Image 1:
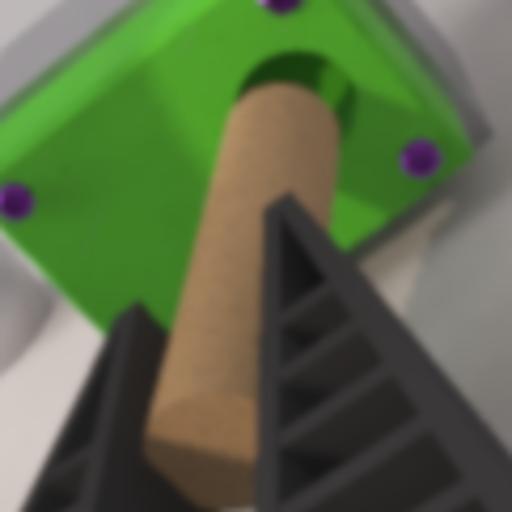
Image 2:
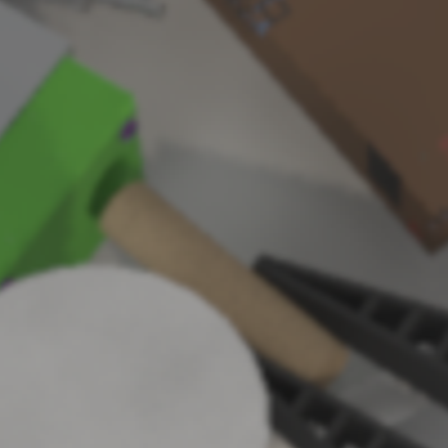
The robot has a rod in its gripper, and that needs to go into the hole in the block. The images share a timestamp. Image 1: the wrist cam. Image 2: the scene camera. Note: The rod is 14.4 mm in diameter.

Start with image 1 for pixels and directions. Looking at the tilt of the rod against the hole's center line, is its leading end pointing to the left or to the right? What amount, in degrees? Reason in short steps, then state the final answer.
Leading end at [282, 135]
50 mm back along its center line: [237, 382]
If it were straight, that would be at [305, 341]
The difference has a component of 72.8 px to the left
At about 10.62 px/mm, that's 72.8 / 10.62 = 6.9 mm
Its rear end leans asin(6.9 / 50) = 8° that way, so its leading end points to the right
Final answer: 8° right

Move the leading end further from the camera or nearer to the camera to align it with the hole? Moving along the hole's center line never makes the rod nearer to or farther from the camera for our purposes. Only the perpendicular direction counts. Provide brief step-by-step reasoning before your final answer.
Image 1: leading end at [282, 135], hole at [296, 107]
Image 2: leading end at [123, 206], hole at [108, 186]
Let g be the gap along the axis, d the offset away from image 1's camera, and s the offset to the right in image 1
s ≈ -2.2 mm
In image 1 it looks 3.2 mm out along the axis: 0.37 g + 0.93 d + 0.02 s = 3.2
In image 2 it looks 5.1 mm out along the axis: 0.95 g + 0.19 d + 0.25 s = 5.1
Solving: g = 5.7 mm, d = 1.2 mm
Final answer: nearer

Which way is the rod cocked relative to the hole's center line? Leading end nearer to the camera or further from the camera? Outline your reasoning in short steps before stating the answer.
Leading end at [282, 135]
50 mm back along its center line: [237, 382]
If it were straight, that would be at [305, 341]
The difference has a component of 37.0 px further from the camera
At about 8.85 px/mm, that's 37.0 / 8.85 = 4.2 mm
Its rear end leans asin(4.2 / 50) = 5° that way, so its leading end points nearer to the camera
Final answer: nearer

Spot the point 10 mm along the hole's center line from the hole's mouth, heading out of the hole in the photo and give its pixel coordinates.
[300, 137]

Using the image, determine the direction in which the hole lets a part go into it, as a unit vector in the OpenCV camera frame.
[0.00, -0.26, 0.97]

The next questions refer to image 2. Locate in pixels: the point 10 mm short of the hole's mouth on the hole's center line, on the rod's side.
[145, 208]

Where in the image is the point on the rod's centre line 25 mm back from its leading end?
[206, 275]

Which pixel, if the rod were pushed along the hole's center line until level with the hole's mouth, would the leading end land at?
[102, 194]

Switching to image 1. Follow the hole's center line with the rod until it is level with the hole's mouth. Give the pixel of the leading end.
[281, 118]

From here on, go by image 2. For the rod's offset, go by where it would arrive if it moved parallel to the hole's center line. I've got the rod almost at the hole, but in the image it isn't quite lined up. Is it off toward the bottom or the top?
bottom

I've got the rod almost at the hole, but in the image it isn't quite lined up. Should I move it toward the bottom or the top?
top
